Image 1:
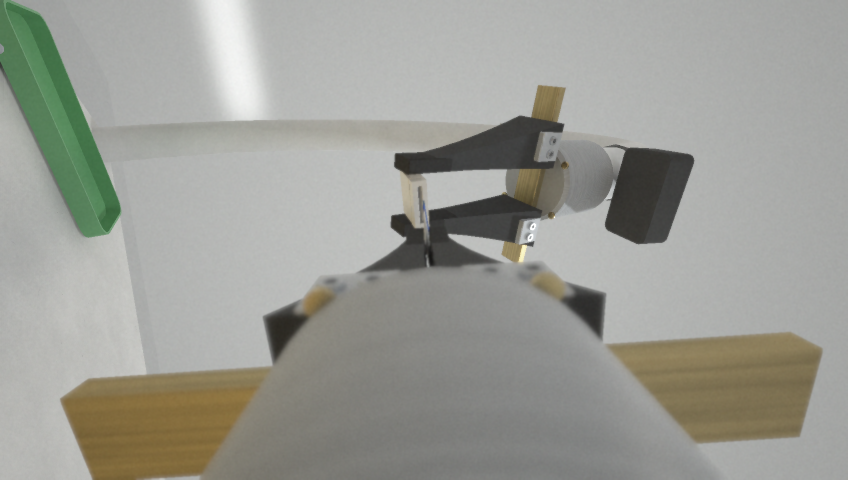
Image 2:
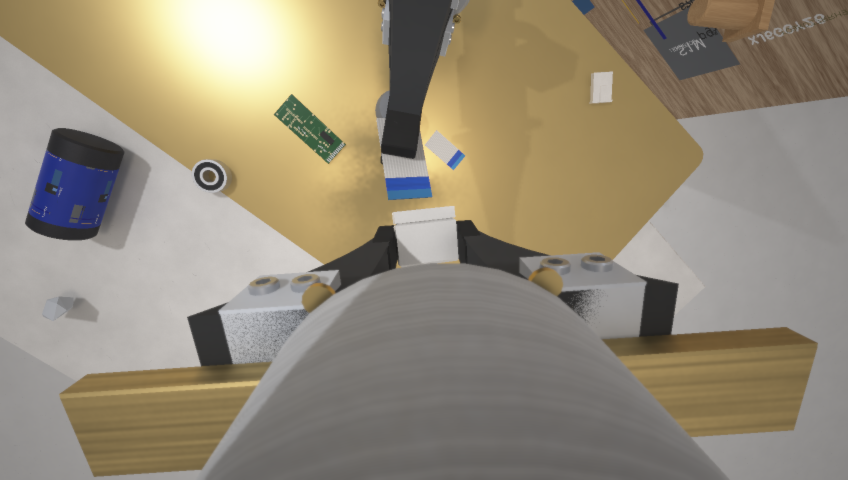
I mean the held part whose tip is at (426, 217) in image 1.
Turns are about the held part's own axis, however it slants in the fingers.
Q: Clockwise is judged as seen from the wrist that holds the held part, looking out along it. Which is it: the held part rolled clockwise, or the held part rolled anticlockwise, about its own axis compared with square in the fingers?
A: anticlockwise
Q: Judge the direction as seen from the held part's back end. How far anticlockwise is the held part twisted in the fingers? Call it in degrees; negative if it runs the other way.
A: 5
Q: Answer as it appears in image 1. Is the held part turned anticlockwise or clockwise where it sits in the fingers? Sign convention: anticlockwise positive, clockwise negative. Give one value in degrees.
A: 5
